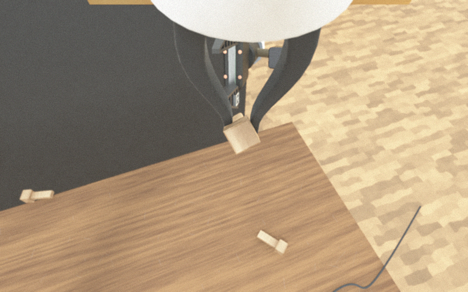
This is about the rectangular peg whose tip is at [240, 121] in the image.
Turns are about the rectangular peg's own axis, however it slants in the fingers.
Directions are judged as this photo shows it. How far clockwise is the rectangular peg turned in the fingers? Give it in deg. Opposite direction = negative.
-28
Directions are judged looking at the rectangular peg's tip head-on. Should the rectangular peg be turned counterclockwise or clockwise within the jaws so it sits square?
Counterclockwise
